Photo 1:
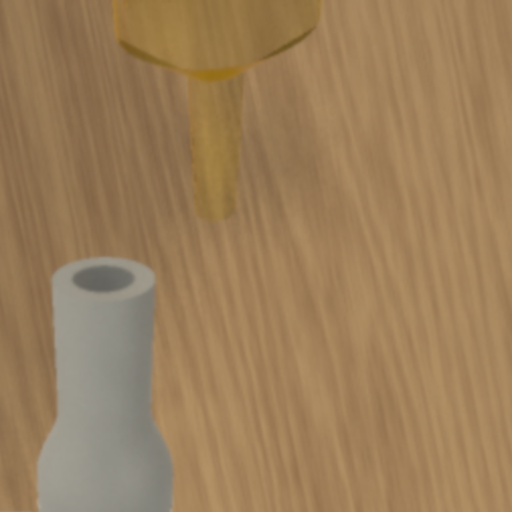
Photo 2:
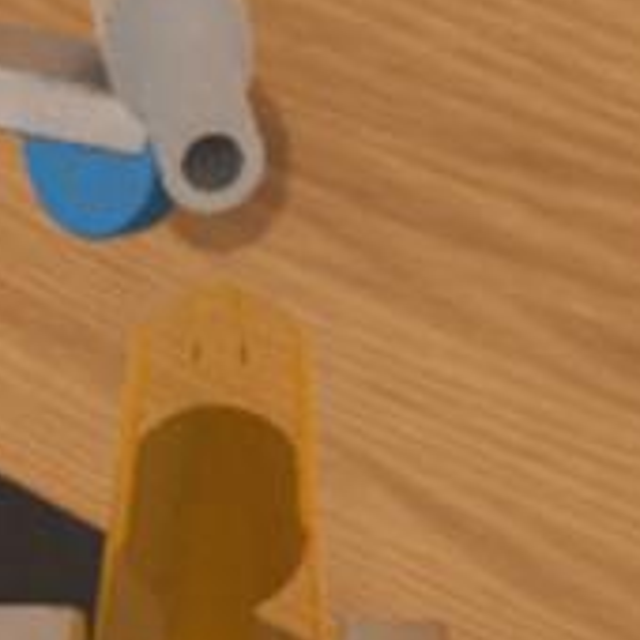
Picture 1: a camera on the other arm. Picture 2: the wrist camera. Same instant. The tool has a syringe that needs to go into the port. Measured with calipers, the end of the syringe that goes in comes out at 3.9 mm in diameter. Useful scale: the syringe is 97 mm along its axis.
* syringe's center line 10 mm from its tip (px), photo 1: (215, 75)

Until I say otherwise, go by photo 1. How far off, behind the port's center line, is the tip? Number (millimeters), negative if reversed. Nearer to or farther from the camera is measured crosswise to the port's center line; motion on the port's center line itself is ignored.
3.6

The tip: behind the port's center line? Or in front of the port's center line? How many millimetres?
behind, 3.6 mm
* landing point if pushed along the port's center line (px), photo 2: (214, 270)

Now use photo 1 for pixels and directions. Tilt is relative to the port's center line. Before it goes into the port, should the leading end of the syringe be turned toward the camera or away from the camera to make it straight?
toward
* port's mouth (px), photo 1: (103, 278)
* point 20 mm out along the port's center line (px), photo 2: (254, 303)
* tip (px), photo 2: (222, 296)
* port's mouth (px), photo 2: (212, 163)
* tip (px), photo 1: (215, 209)
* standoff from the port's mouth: 4.0 mm

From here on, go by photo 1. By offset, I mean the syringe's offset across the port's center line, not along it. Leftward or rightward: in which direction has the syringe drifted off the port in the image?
Rightward

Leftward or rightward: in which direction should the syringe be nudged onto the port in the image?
Leftward

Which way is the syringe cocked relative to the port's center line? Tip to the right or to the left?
right

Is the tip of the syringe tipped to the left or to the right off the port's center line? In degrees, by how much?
right, 5°
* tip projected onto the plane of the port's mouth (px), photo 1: (211, 260)
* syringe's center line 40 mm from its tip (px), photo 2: (212, 563)
